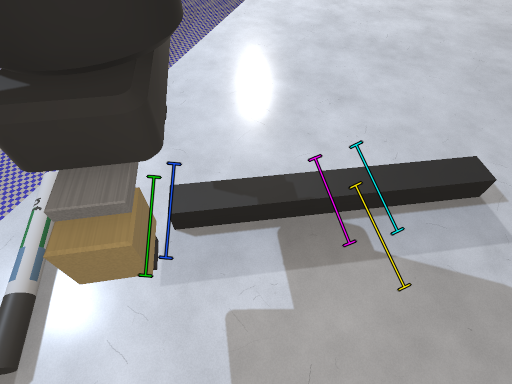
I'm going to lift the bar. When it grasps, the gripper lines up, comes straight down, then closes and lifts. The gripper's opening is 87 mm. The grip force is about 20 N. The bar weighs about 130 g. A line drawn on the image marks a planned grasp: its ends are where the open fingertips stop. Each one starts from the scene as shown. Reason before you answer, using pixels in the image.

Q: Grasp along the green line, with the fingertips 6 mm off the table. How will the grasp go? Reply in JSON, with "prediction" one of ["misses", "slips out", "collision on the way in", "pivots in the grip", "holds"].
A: Open fingertips: [154, 176] and [145, 275]
Way in: clear.
Between the pads: nothing. They close 9 mm to the side of it.
Answer: {"prediction": "misses"}

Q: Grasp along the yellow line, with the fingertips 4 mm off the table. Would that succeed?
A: Open fingertips: [355, 185] and [404, 287]
Way in: a finger hits the bar at [352, 171].
Answer: No.
